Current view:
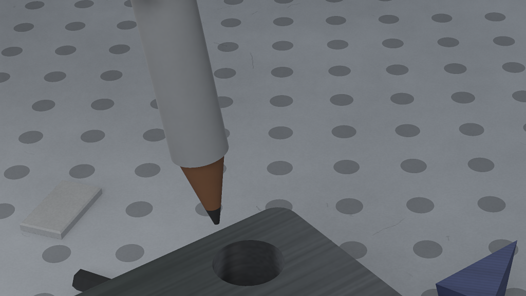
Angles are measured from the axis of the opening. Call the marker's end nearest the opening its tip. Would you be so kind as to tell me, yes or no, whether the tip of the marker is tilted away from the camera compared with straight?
No
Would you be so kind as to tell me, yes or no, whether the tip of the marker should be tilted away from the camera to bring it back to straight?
Yes
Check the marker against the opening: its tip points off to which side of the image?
Right
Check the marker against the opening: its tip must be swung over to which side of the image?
Left
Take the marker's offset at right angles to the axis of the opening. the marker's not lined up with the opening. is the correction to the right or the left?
to the right
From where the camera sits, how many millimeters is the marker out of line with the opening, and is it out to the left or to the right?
7.0 mm, to the left
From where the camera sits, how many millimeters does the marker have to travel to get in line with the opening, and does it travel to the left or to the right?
7.0 mm, to the right
